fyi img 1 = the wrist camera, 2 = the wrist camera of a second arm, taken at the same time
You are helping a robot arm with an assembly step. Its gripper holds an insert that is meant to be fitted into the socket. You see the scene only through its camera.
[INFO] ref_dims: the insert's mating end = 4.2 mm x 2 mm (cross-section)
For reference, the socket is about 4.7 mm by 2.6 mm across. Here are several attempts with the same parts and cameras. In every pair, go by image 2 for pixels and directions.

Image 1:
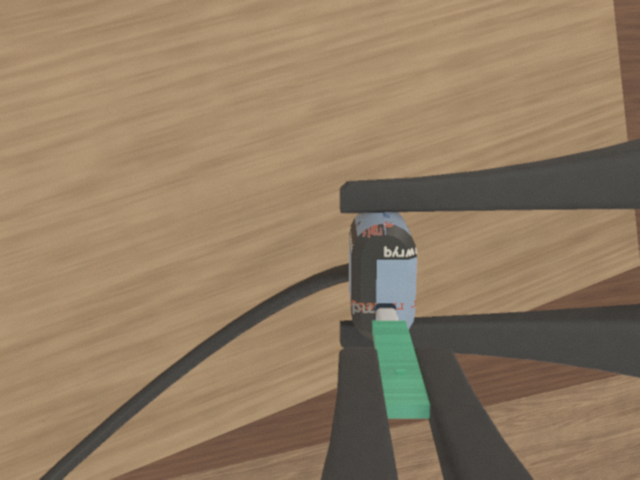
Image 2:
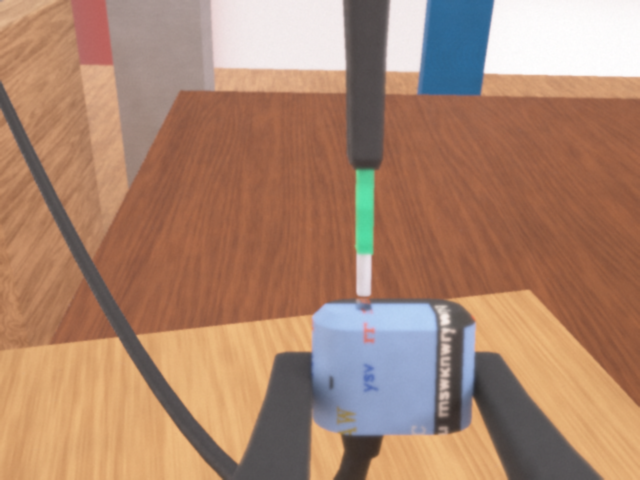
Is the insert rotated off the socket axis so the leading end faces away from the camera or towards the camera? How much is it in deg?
0°
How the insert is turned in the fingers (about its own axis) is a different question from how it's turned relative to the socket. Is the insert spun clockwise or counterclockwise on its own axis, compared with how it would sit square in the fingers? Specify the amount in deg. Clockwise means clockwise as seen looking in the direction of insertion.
0°
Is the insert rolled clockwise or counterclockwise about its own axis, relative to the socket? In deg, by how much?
0°
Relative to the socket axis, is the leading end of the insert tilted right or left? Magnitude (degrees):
0°

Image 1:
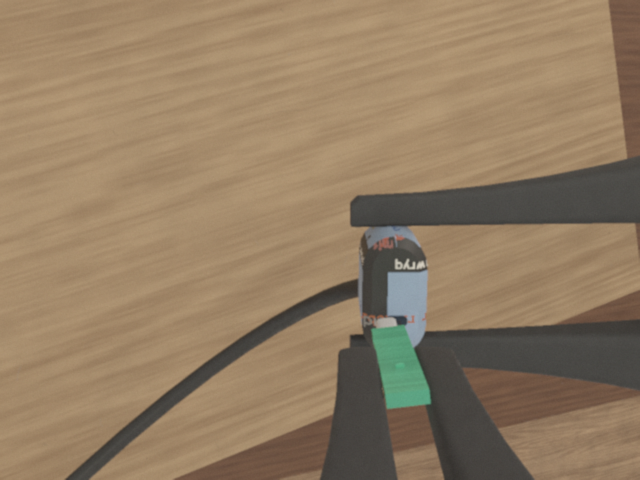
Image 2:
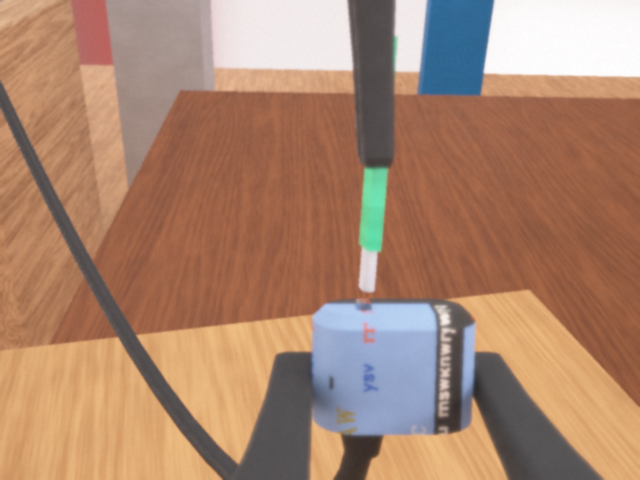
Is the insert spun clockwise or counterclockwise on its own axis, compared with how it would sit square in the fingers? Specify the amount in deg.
7° counterclockwise
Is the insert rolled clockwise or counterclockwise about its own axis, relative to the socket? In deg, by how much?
7° counterclockwise
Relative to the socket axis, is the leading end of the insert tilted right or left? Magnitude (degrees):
4° left
